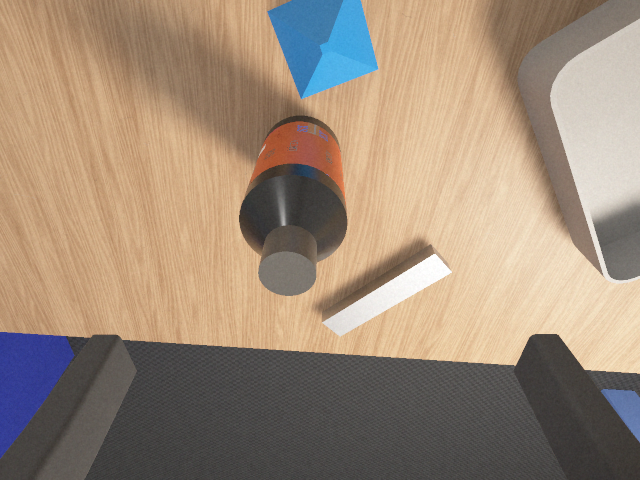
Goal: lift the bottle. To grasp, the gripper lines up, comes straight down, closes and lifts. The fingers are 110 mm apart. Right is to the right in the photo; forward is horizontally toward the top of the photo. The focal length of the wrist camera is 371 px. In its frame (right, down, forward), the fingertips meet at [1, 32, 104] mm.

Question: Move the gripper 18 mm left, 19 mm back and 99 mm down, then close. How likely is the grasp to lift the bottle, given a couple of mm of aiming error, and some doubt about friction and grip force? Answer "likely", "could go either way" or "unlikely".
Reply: could go either way

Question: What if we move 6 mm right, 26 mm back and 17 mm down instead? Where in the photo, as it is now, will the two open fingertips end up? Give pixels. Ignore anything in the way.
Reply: [188, 362] and [494, 362]

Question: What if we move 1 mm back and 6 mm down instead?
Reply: [138, 340] and [511, 339]

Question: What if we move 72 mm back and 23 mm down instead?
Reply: [199, 415] and [447, 415]

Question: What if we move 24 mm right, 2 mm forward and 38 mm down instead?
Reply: [237, 264] and [543, 263]
